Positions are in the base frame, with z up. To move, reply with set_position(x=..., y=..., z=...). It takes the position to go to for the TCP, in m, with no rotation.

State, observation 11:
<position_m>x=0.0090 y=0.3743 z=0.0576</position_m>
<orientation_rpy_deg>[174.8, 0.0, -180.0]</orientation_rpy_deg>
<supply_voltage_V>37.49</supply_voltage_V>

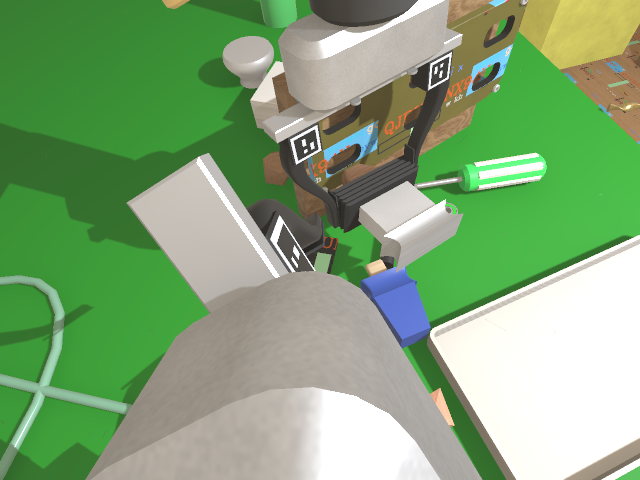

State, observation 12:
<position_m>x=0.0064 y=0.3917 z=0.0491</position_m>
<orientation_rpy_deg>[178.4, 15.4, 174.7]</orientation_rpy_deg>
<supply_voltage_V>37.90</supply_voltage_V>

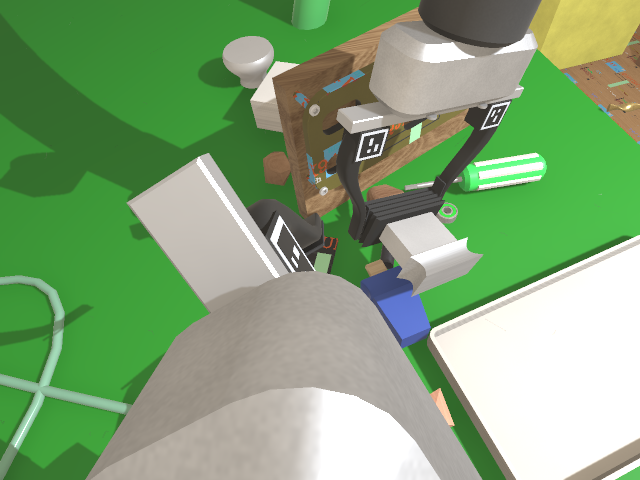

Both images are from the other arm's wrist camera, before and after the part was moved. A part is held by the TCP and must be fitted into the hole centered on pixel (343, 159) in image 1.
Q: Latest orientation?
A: [178.4, 15.4, 174.7]
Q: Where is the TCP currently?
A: x=0.0064 y=0.3917 z=0.0491
